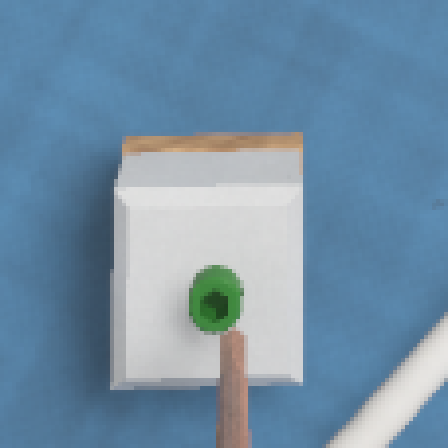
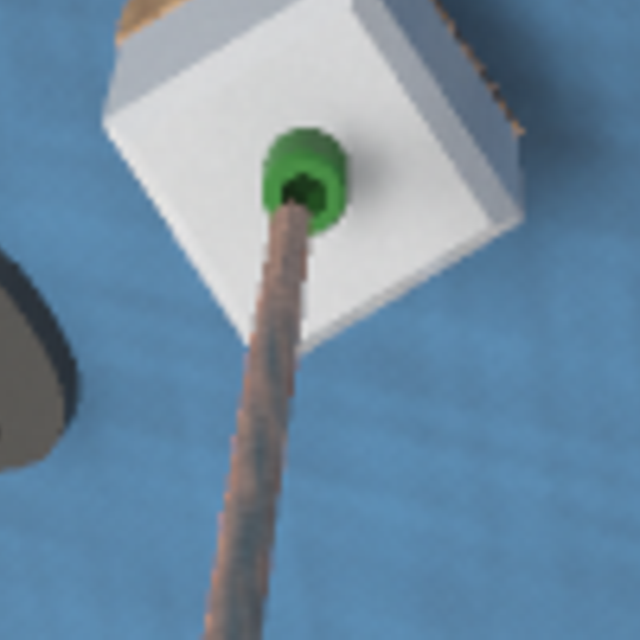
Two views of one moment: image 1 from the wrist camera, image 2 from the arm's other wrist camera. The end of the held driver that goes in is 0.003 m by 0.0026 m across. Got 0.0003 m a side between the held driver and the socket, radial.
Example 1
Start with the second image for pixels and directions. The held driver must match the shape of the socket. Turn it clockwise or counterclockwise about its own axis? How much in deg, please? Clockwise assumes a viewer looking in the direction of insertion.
Can't tell exactly from this view: somewhere between 26 deg clockwise and 9 deg counterclockwise. A closer look or another angle would help.

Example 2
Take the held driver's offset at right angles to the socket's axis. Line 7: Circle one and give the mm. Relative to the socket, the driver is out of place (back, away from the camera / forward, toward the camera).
Forward, toward the camera, 2.2 mm

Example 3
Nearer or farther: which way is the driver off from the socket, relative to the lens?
Nearer

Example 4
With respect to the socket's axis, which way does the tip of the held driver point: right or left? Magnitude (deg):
Right, 2 deg

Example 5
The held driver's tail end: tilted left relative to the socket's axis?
Yes
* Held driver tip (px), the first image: [232, 341]
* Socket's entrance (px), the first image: [214, 306]
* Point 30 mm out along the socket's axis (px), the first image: [205, 442]
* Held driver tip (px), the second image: [291, 221]
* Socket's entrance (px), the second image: [304, 196]
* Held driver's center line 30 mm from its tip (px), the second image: [250, 514]
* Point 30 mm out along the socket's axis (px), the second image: [284, 469]
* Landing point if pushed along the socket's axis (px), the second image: [296, 166]
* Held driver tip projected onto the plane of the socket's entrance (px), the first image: [233, 313]

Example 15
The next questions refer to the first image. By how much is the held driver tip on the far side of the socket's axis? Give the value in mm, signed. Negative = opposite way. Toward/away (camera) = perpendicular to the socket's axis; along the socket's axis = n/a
0.6
